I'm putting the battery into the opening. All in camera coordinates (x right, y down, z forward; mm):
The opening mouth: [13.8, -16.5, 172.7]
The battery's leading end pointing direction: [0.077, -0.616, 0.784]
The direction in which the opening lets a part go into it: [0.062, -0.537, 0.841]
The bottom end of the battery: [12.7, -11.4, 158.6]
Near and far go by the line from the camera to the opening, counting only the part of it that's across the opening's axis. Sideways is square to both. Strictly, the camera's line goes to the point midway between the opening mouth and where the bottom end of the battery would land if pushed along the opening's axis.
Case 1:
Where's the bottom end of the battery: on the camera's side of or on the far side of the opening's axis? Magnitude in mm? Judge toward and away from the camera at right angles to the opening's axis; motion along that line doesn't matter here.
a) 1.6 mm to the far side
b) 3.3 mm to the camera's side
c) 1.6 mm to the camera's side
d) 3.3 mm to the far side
b
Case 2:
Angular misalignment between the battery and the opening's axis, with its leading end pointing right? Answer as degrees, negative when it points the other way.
1
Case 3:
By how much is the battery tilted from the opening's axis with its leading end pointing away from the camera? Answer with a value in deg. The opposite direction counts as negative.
-6
